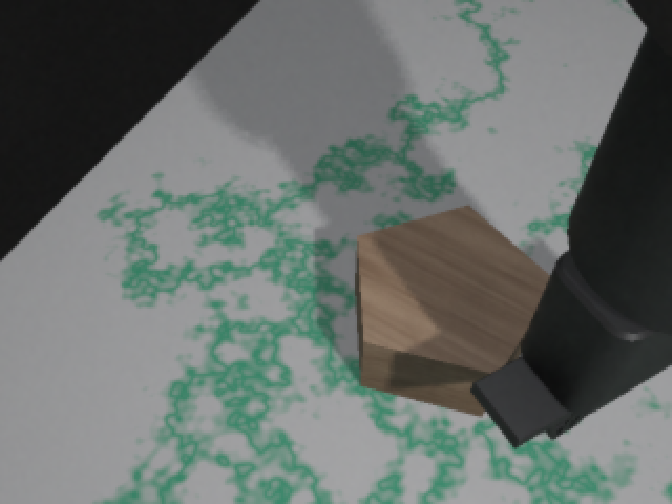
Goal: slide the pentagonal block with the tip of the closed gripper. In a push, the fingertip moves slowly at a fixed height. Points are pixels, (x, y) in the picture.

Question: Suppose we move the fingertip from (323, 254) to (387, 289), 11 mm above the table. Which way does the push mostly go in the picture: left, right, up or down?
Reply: right

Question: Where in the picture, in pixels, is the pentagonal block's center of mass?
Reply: (443, 309)

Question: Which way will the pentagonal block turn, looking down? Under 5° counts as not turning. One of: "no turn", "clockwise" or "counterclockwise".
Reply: no turn
